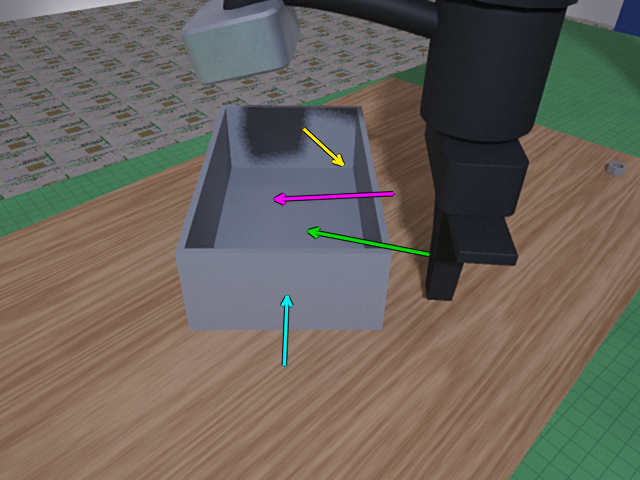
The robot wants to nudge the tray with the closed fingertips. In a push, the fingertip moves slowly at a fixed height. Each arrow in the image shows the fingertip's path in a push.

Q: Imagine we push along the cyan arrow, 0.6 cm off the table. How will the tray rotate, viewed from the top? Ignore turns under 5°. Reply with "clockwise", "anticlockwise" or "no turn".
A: no turn
